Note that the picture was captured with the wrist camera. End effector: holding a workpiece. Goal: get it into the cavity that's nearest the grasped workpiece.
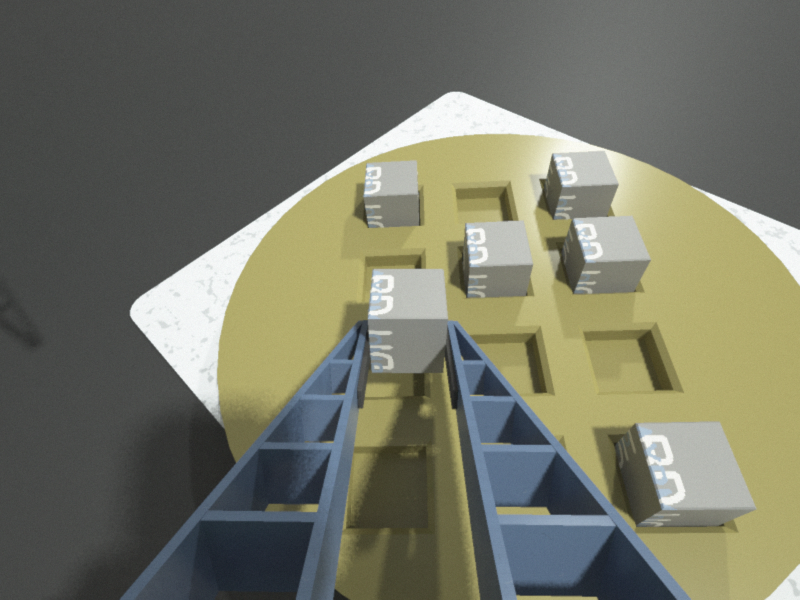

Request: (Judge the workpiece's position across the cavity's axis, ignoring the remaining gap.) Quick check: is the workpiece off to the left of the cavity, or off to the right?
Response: It's off to the right.

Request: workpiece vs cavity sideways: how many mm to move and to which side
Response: 7 mm, left

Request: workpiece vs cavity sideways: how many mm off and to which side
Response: 7 mm, right

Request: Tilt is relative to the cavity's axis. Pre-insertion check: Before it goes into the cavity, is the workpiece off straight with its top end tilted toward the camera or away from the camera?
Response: Its top end is tilted 10.8° away from the camera.

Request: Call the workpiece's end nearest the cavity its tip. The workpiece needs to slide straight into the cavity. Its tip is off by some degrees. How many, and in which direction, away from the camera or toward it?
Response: 10.8 degrees, toward the camera.

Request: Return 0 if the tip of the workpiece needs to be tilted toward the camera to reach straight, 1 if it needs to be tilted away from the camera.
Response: 1

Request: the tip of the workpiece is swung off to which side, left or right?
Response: left

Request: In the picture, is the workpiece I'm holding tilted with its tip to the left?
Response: Yes
